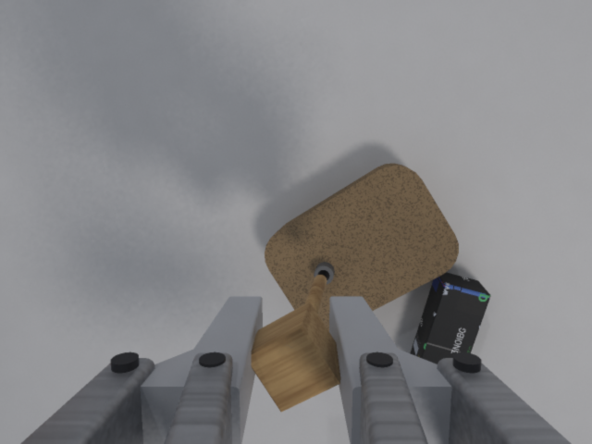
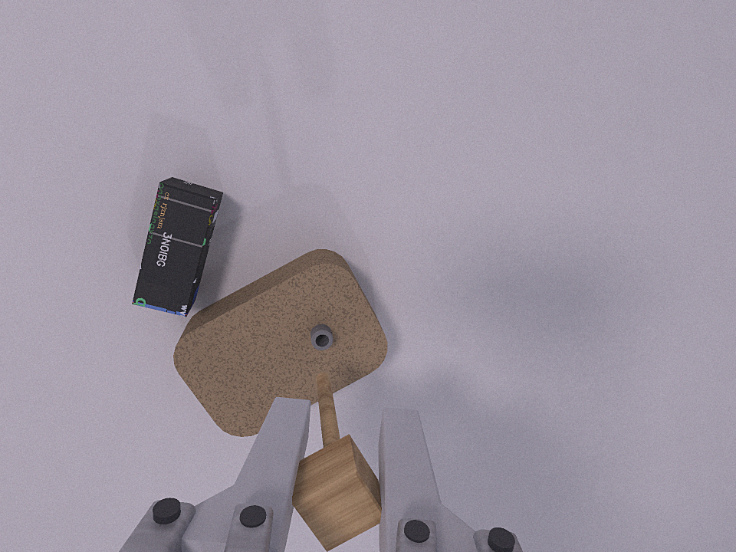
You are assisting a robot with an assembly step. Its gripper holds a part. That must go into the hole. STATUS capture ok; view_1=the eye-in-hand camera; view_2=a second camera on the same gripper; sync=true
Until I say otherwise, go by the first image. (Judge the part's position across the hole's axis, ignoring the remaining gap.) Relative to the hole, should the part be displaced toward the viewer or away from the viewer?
Away from the viewer
